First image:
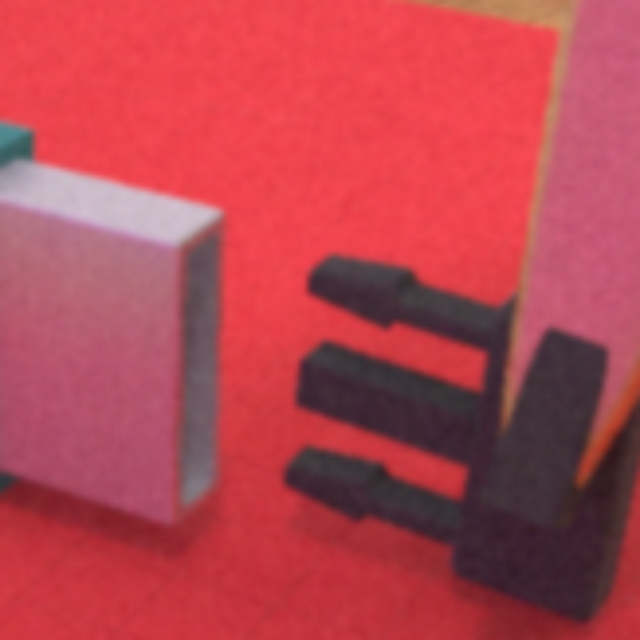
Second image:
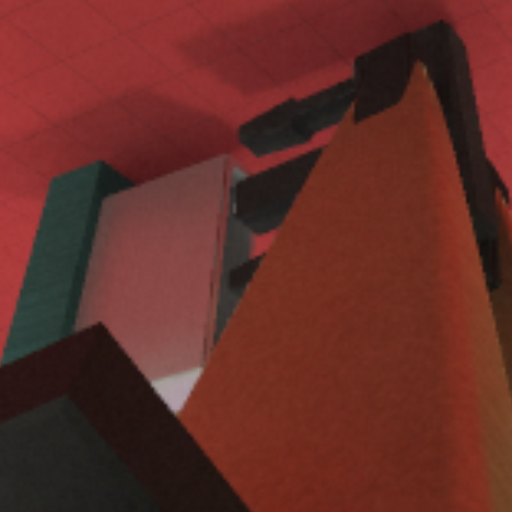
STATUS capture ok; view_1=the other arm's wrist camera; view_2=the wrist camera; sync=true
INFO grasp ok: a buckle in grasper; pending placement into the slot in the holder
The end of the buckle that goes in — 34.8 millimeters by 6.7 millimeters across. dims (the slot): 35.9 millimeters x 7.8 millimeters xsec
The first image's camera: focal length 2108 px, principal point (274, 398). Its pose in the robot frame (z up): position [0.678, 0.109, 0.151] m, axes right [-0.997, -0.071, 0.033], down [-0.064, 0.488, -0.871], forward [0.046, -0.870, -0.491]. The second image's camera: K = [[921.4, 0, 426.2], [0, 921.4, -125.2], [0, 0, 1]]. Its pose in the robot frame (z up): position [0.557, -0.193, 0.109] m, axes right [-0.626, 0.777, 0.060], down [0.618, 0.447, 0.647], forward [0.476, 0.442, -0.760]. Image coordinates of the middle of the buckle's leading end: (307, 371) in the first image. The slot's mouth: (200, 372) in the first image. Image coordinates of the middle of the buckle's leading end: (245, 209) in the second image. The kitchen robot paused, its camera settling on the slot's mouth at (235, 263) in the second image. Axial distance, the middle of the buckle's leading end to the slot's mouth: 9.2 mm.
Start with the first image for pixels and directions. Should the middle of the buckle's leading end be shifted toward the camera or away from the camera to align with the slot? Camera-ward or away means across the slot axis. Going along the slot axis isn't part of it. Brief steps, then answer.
The first image: leading end at (307, 371), slot at (200, 372)
The second image: leading end at (245, 209), slot at (235, 263)
Let g be the gap along the axis, d the offset away from the first image's camera, and s the offset downward in the first image
s ≈ -3.8 mm
In the first image it looks 12.8 mm out along the axis: 0.9 g + 0.43 d = 12.8
In the second image it looks -7.8 mm across the axis (down is positive): -0.9 d - 0.43 s = -7.8
Solving: g = 9.2 mm, d = 10.5 mm
=> Toward
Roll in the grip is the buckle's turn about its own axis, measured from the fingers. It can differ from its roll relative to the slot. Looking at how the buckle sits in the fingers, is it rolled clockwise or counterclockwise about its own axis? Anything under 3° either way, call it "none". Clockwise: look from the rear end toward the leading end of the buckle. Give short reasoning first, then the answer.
Across its leading end, its midline runs from (294, 476) to (320, 260)
Square in the fingers, that would run from (274, 488) to (340, 252)
So it's rolled about 21° counterclockwise
=> Counterclockwise
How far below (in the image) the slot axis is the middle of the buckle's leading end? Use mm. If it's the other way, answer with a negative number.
-3.8
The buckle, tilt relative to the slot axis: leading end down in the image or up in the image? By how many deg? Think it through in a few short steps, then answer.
Leading end at (307, 371)
30 mm back along its center line: (527, 447)
If it were straight, that would be at (529, 434)
The difference has a component of 13.1 px down in the image
At about 8.29 px/mm, that's 13.1 / 8.29 = 1.6 mm
Its rear end leans asin(1.6 / 30) = 3° that way, so its leading end points up in the image
=> Up, 3°
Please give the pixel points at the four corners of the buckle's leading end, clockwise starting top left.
(308, 270), (333, 251), (305, 465), (281, 487)
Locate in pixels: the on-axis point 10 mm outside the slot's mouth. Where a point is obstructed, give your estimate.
(272, 393)
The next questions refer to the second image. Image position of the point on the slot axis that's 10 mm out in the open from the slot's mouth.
(283, 248)
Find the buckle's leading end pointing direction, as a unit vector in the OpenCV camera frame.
[-0.88, 0.42, 0.20]
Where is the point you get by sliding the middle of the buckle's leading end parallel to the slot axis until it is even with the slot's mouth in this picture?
(200, 225)
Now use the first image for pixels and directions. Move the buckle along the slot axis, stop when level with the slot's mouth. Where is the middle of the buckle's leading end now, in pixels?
(243, 353)
